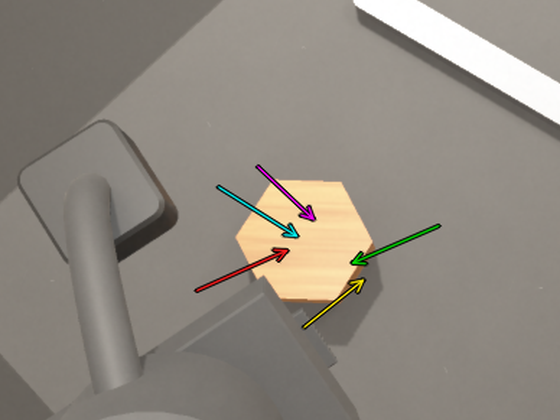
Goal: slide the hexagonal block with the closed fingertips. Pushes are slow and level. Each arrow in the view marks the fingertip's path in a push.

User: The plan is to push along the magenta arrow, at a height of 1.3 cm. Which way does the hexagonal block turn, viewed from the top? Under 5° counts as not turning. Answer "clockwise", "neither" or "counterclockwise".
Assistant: clockwise
